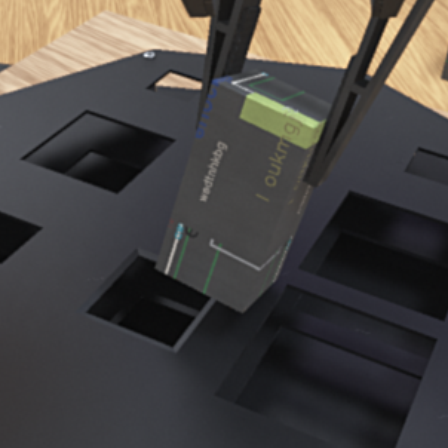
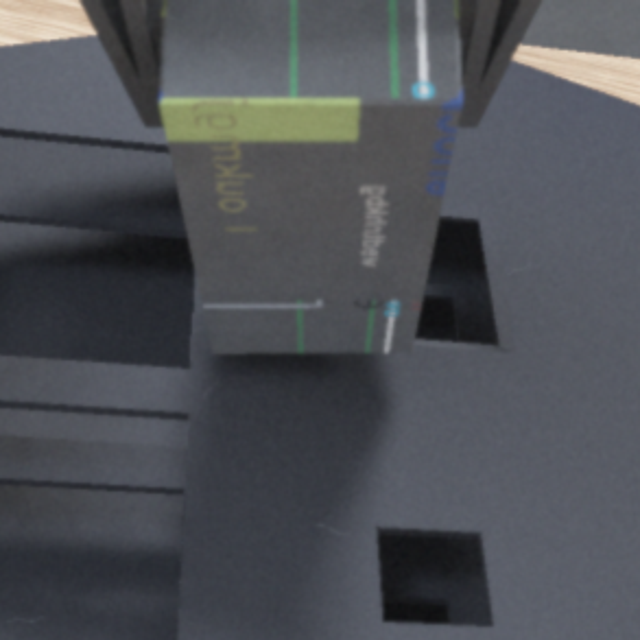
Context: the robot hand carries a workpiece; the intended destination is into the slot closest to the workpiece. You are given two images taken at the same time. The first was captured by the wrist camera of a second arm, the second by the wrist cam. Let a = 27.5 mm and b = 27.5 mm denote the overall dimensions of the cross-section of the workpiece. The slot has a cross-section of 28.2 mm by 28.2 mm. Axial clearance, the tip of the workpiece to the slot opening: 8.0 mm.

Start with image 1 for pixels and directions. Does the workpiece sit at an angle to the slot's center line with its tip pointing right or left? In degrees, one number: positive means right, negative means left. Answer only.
-15.8
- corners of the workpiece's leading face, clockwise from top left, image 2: (217,180), (405,180), (411,354), (213,354)
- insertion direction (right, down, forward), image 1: [-0.11, 0.72, 0.68]
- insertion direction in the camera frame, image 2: [-0.15, 0.55, 0.82]
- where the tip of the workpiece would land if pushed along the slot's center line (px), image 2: (304,305)
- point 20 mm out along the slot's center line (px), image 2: (431,161)
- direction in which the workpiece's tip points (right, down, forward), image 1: [-0.35, 0.82, 0.45]
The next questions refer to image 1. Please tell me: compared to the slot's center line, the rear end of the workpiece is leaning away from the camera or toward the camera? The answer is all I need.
away
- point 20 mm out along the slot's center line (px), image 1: (152,244)
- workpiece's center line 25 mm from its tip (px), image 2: (311,162)
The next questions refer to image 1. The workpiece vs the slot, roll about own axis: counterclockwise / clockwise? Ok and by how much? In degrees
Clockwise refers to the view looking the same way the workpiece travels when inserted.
0.0°
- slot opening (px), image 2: (402,268)
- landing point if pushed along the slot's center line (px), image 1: (218,294)
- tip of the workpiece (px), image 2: (312,265)
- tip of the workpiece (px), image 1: (219,274)
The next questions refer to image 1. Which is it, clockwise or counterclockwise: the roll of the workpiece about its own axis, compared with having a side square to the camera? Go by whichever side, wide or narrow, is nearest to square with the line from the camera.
clockwise
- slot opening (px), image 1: (155,296)
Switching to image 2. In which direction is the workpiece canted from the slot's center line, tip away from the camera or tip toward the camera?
away
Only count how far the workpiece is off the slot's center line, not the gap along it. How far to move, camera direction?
12.7 mm away from the camera.
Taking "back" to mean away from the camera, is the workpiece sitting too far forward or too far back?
too far forward
